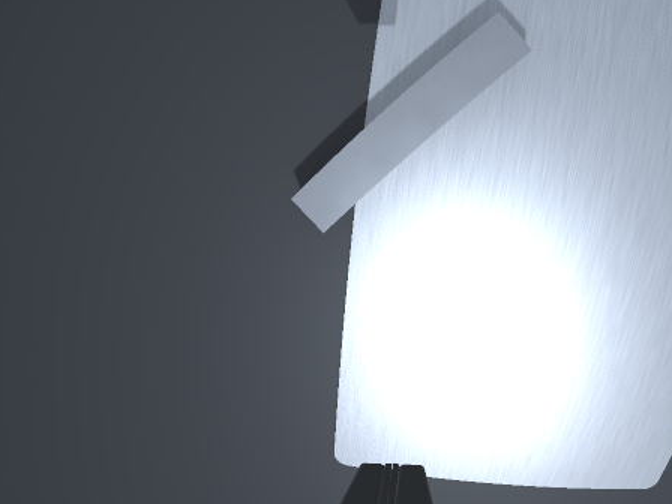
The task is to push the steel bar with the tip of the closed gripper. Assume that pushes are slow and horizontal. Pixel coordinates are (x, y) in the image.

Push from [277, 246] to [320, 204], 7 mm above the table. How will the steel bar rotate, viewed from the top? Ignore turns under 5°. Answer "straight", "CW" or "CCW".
straight
